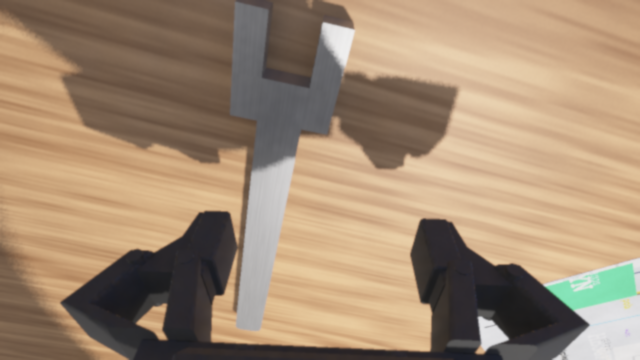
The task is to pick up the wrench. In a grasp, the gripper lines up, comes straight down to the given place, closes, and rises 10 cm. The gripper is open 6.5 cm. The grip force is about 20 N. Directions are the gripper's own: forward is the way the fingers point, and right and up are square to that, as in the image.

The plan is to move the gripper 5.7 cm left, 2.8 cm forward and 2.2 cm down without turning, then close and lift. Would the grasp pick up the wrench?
No
